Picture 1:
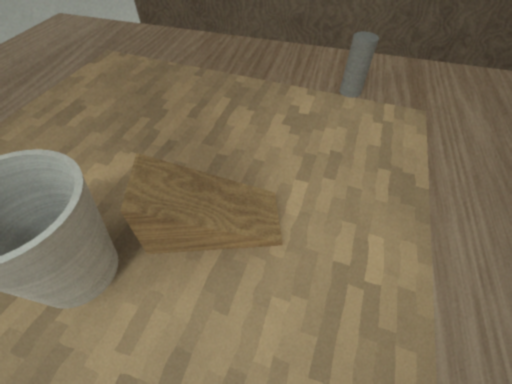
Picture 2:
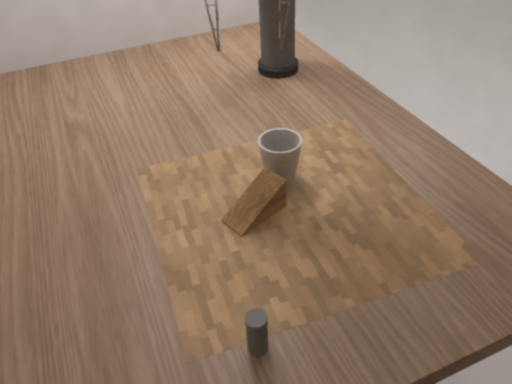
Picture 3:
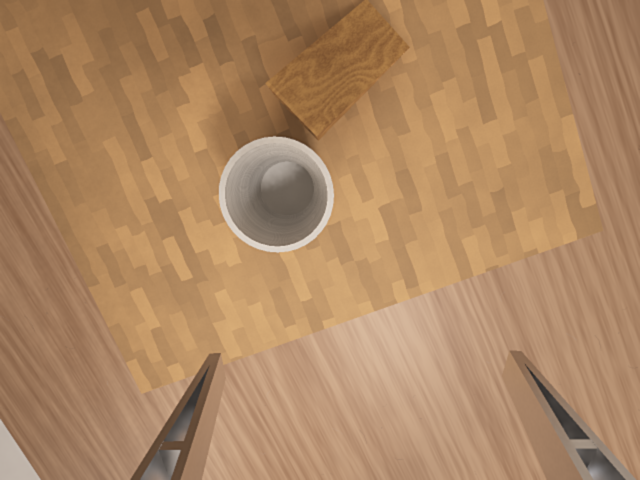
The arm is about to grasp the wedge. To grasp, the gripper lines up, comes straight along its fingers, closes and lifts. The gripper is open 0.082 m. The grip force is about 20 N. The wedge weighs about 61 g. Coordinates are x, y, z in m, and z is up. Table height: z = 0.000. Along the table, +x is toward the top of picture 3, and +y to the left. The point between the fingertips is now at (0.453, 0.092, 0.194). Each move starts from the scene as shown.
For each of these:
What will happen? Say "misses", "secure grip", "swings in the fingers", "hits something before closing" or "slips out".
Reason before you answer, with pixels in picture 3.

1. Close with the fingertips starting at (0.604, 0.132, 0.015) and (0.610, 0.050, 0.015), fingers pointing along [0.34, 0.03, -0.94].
Open fingertips: (283, 18) and (408, 7)
Their height above the table: 0.015 m
Way in: clear.
The fingers overlap it by 0.004 m from their tips.
They meet a corner or a slope.
That's too steep for friction to hold.
Answer: slips out

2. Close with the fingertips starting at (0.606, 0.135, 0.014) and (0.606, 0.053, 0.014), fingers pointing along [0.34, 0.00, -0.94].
Open fingertips: (279, 14) and (404, 15)
Their height above the table: 0.014 m
Way in: clear.
The fingers overlap it by 0.006 m from their tips.
They meet a corner or a slope.
That's too steep for friction to hold.
Answer: slips out

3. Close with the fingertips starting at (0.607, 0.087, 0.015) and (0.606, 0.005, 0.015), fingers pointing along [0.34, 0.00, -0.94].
Open fingertips: (352, 13) and (478, 13)
Their height above the table: 0.015 m
Way in: a finger hits the wedge at (347, 21).
Answer: hits something before closing

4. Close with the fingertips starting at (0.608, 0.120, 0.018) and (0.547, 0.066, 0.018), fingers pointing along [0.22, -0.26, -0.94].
Open fingertips: (301, 9) and (382, 108)
Their height above the table: 0.018 m
Way in: clear.
The fingers overlap it by 0.015 m from their tips.
Width at the pads: 0.044 m
Once gripped, the pads press on it about 5° from head-on.
Weight: about 61 g
Center of mass: (328, 82)
The pads can hold that.
Answer: secure grip

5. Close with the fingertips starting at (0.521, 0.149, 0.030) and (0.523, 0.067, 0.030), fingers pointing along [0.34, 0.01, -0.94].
Open fingertips: (256, 147) and (381, 144)
Their height above the table: 0.030 m
Way in: a finger hits the cup at (240, 159).
Answer: hits something before closing
